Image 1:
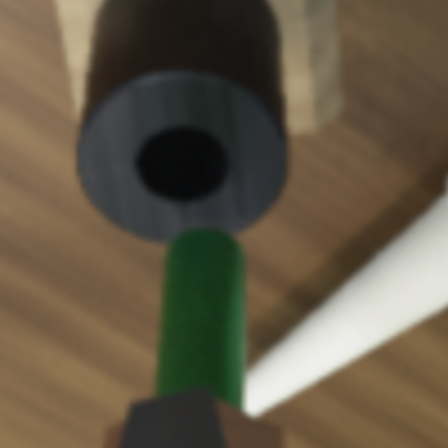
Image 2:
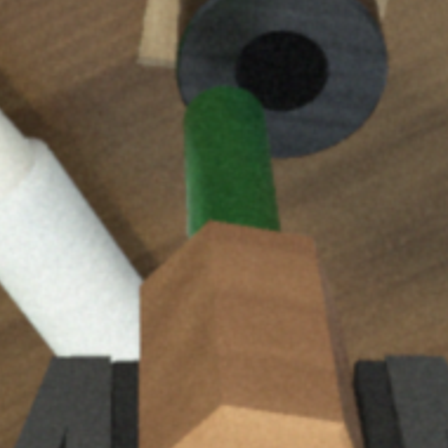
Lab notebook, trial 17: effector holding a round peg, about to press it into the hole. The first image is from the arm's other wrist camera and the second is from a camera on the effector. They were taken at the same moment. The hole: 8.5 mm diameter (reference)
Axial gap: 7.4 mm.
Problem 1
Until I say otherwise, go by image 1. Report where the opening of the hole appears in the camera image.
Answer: [182, 165]
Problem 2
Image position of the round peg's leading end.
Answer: [205, 260]
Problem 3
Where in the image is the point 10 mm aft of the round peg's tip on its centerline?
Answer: [202, 335]
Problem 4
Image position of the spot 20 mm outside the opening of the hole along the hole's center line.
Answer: [178, 314]
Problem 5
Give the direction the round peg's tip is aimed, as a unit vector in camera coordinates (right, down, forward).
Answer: [0.06, -0.54, 0.84]
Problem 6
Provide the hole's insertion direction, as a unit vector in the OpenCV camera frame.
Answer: [0.04, -0.57, 0.82]
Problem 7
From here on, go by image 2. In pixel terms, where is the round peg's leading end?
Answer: [224, 122]
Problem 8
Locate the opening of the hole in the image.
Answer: [281, 71]
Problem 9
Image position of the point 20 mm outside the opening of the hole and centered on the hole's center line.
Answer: [292, 199]
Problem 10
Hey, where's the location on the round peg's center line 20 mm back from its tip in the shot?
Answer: [237, 262]
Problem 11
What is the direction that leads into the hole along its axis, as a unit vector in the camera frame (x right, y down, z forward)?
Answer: [0.03, -0.44, 0.90]
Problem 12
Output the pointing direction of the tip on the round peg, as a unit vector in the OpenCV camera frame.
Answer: [-0.01, -0.44, 0.90]
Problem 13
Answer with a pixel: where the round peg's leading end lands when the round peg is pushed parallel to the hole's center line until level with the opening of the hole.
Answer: [223, 78]
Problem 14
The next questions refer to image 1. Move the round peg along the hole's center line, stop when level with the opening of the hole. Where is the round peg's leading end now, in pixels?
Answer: [205, 208]
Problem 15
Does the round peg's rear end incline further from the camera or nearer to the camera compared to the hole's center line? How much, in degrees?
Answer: nearer, 2°
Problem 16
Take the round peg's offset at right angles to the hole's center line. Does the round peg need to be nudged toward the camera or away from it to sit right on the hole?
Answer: Toward it
